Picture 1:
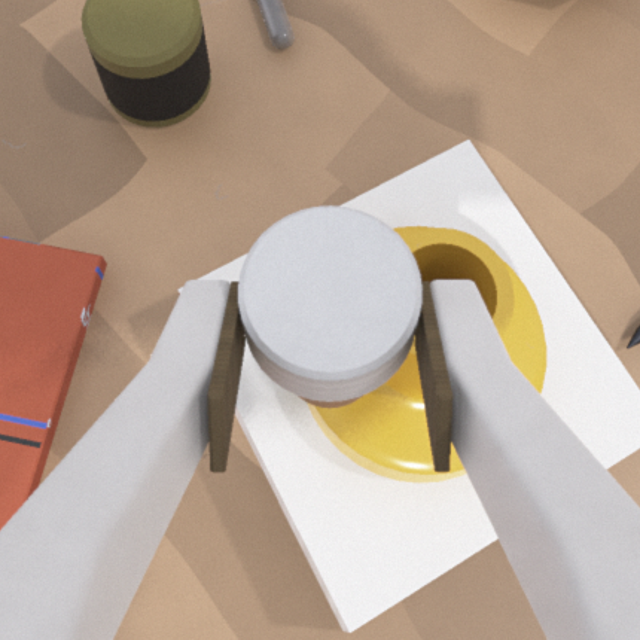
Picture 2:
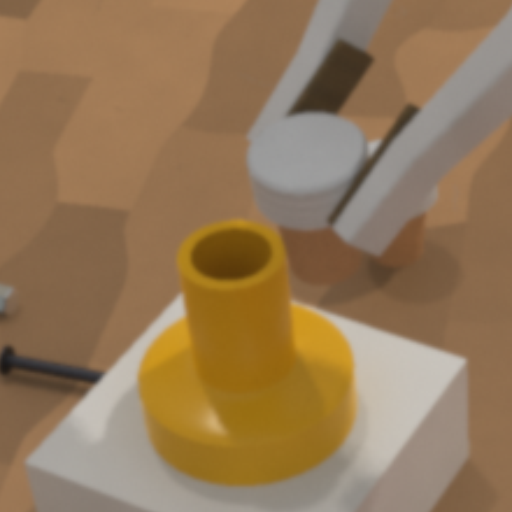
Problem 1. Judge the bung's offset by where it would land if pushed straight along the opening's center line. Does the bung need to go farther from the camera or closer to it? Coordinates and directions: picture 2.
Farther from the camera, by 14.4 mm.

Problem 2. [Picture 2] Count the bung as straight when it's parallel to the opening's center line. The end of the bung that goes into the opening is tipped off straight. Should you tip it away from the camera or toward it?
toward

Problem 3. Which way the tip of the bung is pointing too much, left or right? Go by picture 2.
It points too much to the right.

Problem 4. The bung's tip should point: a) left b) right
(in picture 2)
a

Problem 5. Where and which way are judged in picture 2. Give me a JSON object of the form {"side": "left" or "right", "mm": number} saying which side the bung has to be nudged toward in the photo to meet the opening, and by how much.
{"side": "left", "mm": 23.6}

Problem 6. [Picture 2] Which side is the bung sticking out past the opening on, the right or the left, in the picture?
right

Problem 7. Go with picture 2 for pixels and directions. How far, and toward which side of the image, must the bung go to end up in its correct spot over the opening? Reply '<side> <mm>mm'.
left 23.6mm
